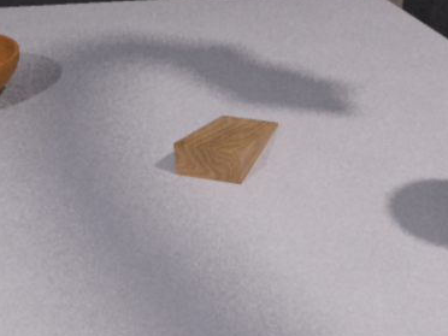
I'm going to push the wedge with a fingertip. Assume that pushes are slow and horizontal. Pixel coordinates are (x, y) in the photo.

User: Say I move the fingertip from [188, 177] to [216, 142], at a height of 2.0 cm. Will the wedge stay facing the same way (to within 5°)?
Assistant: Yes

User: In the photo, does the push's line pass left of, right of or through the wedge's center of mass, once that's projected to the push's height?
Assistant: Through it

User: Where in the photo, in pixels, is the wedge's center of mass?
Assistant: [225, 145]
